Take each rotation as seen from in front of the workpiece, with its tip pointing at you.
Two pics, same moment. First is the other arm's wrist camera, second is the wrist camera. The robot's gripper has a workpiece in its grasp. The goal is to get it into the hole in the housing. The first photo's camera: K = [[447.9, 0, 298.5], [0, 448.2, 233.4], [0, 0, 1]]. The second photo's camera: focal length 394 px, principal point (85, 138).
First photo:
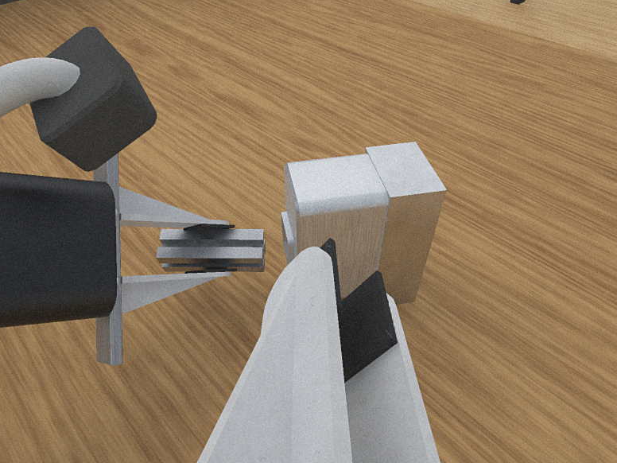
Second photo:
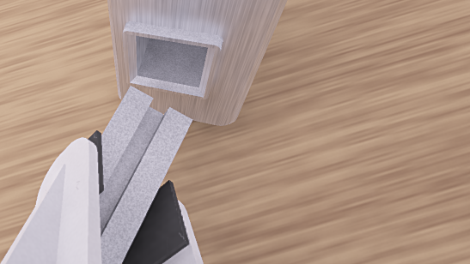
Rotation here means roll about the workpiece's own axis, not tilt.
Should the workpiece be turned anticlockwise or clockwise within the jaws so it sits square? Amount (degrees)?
24° anticlockwise
